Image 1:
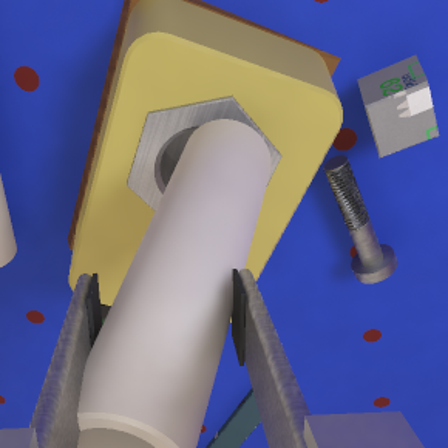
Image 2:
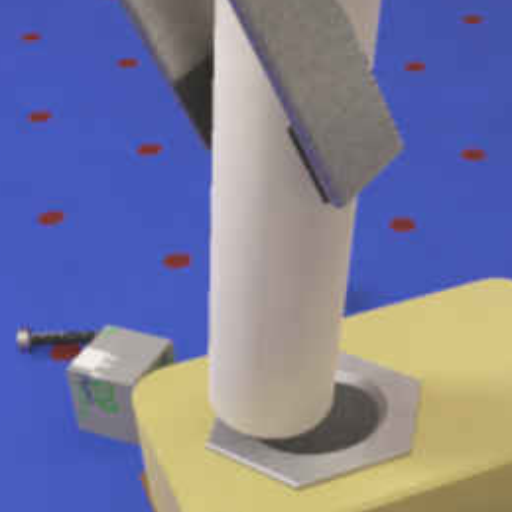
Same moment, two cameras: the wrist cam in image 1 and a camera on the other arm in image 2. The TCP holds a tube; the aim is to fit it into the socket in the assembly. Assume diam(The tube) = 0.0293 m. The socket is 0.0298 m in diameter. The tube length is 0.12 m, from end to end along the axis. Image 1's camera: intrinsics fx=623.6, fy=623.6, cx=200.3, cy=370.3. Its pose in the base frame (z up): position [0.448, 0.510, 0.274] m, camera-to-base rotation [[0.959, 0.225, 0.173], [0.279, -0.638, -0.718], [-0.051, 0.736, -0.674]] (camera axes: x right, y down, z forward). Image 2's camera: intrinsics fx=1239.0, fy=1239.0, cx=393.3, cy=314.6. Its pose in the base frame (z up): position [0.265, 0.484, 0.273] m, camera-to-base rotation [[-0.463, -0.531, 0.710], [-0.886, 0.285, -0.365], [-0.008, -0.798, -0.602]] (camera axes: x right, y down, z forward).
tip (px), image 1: [227, 162]
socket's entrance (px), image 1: [203, 171]
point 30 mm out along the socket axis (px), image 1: [206, 224]
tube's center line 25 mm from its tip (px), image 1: [212, 203]
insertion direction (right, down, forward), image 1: [-0.04, -0.76, 0.65]
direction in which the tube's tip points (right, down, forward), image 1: [0.21, -0.73, 0.65]
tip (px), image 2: [271, 391]
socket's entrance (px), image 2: [316, 410]
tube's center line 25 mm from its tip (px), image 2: [276, 314]
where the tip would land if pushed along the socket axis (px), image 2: [273, 409]
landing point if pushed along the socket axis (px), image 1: [226, 153]

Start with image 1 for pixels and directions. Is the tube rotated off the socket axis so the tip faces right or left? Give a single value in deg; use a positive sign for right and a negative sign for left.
14

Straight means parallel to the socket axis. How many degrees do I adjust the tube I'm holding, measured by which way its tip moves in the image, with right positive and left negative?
-14°

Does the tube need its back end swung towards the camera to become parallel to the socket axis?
no

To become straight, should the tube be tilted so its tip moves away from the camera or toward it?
It should be tilted so its tip moves toward the camera.

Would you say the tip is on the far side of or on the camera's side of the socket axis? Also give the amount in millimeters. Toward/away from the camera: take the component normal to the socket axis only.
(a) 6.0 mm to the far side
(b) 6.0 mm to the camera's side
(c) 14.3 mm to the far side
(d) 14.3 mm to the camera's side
b

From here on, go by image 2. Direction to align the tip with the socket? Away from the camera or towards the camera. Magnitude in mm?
2.3 mm towards

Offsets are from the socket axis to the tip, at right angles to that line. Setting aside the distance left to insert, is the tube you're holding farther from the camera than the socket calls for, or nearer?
Farther
